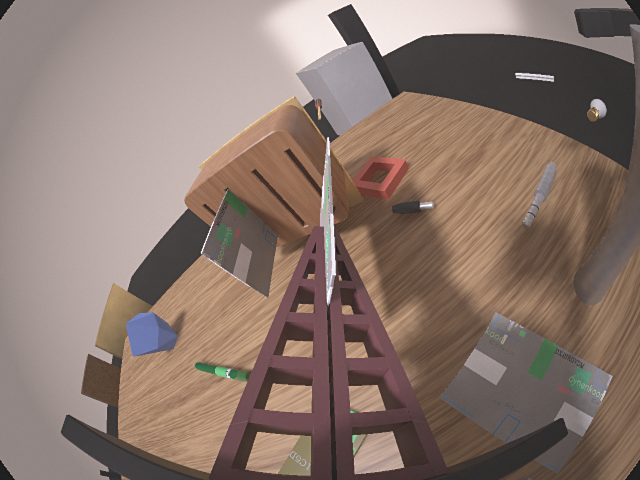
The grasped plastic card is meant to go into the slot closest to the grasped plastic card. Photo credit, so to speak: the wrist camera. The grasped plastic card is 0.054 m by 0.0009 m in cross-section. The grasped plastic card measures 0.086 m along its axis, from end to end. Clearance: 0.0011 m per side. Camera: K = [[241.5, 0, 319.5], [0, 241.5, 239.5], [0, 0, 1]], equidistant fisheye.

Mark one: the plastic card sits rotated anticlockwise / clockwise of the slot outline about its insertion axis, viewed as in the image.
clockwise

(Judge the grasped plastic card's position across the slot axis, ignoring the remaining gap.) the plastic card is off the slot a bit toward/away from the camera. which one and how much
toward, 6.5 mm

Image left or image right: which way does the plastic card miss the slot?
Image right

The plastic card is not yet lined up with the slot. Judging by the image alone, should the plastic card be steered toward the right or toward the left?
Toward the left

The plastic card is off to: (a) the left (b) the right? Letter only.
b

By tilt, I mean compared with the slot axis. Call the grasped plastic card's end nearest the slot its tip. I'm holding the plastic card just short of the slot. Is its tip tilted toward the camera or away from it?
Away from the camera.
